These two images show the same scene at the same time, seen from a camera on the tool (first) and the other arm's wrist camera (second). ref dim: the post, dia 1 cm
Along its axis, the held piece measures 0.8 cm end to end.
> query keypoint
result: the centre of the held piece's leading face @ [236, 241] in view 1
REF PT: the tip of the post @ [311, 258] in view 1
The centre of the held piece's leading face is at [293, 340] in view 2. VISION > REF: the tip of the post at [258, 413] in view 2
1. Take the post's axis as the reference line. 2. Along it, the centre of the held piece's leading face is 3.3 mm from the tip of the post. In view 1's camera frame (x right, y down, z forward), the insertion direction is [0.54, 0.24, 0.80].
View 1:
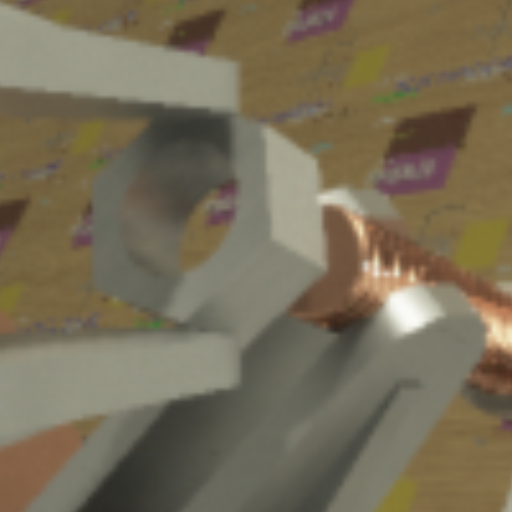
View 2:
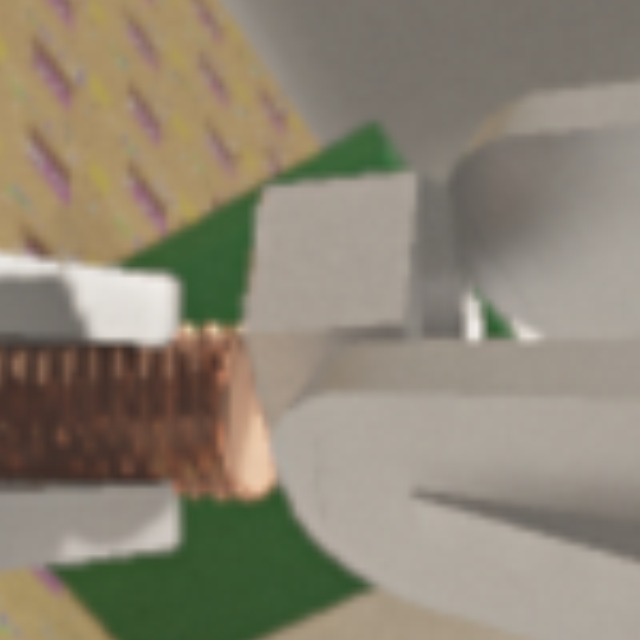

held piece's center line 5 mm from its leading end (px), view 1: [202, 222]
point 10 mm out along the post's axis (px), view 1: [245, 227]
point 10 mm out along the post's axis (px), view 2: [427, 413]
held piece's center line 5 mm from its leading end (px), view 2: [381, 334]
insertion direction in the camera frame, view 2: [-0.90, 0.00, 0.43]
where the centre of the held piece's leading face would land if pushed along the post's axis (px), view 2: [237, 341]
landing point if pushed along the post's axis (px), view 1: [258, 251]

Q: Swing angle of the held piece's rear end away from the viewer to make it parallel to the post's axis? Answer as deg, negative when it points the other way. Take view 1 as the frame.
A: -2

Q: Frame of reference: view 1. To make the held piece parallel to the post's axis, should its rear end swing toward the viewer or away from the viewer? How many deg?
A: toward, 2 degrees

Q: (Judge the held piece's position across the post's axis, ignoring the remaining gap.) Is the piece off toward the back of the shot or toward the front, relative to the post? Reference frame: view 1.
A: Toward the back

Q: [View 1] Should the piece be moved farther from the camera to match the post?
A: No

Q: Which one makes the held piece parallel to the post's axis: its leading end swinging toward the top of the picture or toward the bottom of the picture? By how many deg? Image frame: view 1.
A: up, 4 degrees

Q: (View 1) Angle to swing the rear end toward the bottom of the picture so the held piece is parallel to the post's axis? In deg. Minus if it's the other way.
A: 4

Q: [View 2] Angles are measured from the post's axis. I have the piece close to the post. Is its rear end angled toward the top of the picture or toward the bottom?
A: Top

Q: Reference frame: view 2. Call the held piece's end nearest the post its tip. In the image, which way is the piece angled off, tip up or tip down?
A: Tip down
